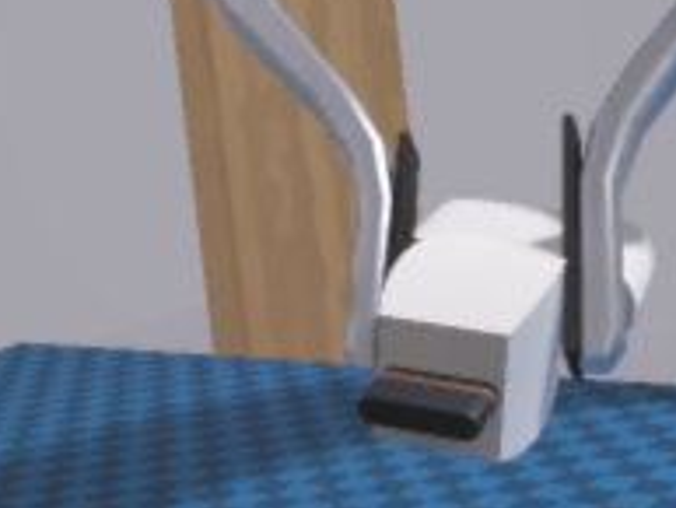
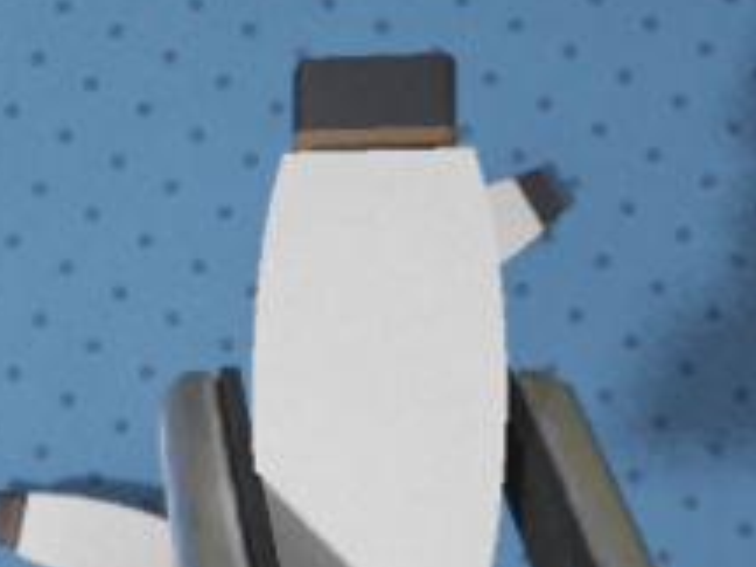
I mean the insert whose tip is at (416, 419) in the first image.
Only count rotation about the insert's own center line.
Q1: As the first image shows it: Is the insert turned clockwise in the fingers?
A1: yes

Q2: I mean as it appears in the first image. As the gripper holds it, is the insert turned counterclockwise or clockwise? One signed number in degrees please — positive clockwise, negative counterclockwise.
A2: 12

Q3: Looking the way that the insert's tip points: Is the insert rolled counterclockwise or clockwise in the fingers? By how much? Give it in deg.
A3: 12° counterclockwise
